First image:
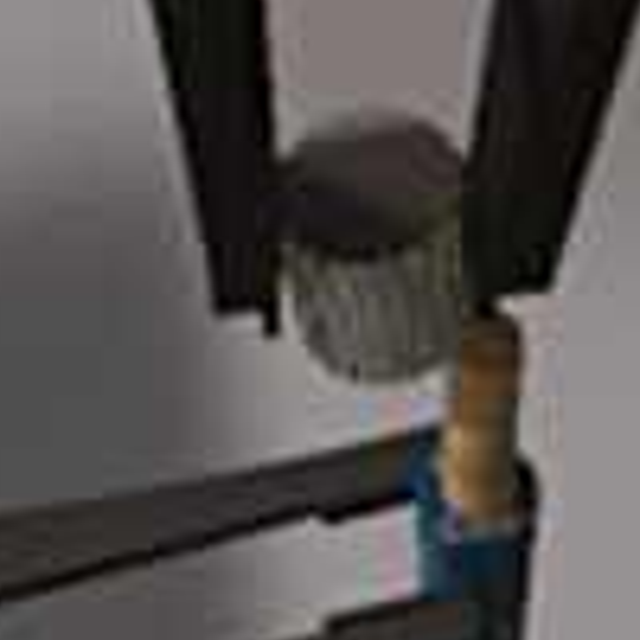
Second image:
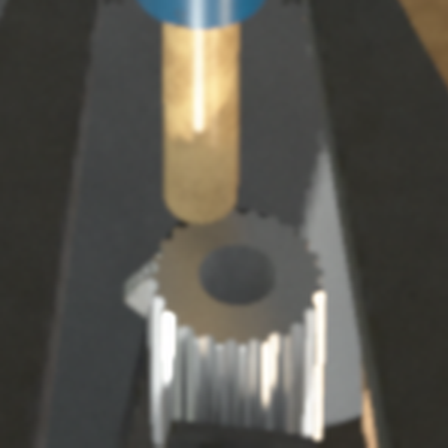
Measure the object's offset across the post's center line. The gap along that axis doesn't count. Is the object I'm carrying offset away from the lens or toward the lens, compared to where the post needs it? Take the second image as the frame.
It's offset toward the lens.

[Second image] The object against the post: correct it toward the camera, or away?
away

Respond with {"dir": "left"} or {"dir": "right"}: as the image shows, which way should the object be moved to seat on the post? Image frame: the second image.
{"dir": "left"}

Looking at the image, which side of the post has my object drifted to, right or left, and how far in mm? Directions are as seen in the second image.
Right, 4.1 mm

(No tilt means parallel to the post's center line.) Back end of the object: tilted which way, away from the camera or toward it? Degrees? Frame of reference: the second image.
Toward the camera, 5°

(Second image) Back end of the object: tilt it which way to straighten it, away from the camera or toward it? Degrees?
Away from the camera, 5°

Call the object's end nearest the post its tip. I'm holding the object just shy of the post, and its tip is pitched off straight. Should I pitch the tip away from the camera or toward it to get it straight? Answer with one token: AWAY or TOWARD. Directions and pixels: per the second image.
TOWARD
